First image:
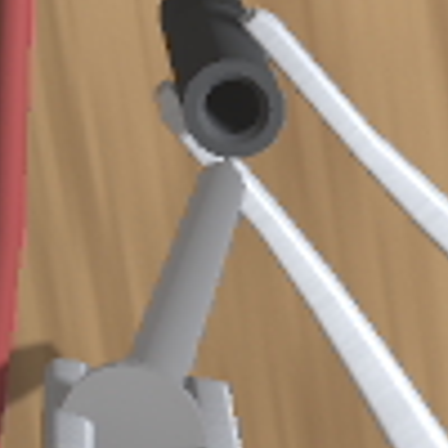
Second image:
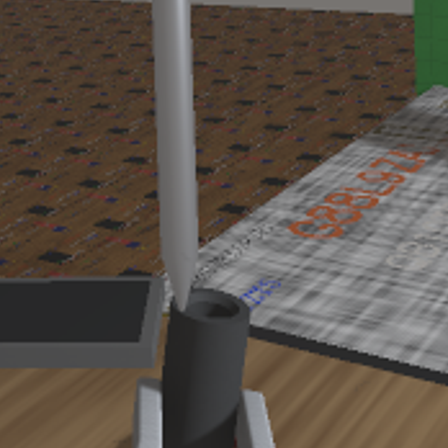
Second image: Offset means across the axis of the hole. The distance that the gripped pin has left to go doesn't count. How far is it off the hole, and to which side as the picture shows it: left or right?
3.5 mm to the left
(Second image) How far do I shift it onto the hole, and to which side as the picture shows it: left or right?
3.5 mm to the right
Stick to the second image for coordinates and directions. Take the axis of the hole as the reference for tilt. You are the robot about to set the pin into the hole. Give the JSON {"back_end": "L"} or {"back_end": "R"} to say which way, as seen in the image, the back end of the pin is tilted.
{"back_end": "L"}
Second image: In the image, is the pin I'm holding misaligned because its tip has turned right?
Yes
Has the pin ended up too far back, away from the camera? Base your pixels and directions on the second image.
No
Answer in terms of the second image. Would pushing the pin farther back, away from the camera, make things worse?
No
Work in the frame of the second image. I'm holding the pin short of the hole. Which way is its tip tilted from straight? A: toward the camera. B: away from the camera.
A
